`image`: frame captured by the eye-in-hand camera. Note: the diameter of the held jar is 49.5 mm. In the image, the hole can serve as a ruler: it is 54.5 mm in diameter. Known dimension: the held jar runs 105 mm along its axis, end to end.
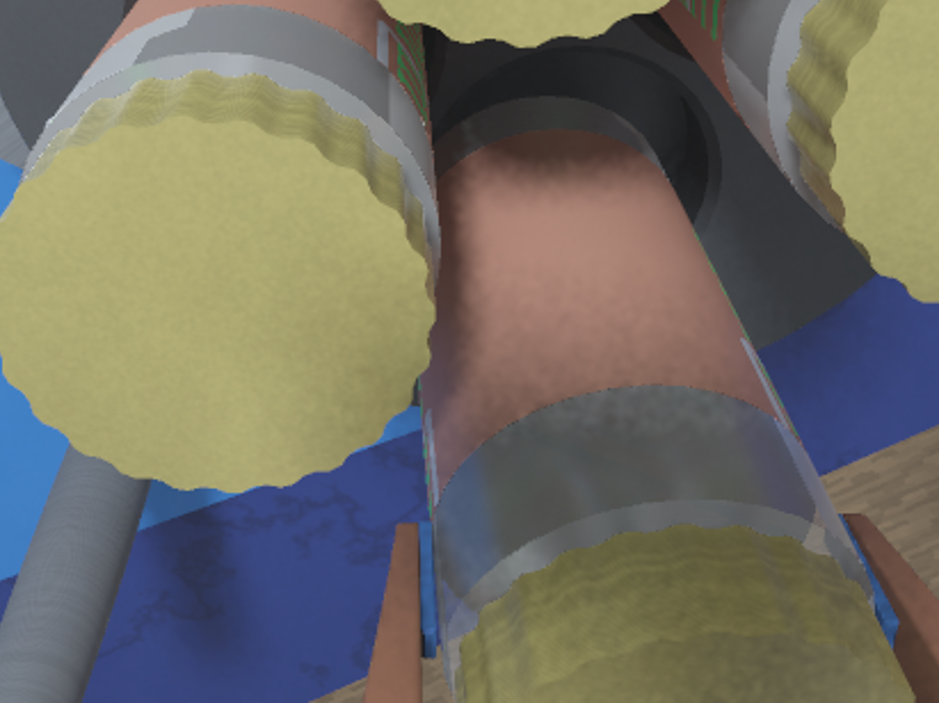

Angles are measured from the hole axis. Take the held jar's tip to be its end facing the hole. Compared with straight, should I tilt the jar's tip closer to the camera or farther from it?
Farther from the camera.
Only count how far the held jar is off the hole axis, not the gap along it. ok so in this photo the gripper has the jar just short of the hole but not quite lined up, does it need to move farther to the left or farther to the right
farther to the right
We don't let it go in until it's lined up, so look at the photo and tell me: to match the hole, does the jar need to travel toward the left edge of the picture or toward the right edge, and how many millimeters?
Toward the right edge, 8 mm
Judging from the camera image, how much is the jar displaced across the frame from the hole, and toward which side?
8 mm toward the left
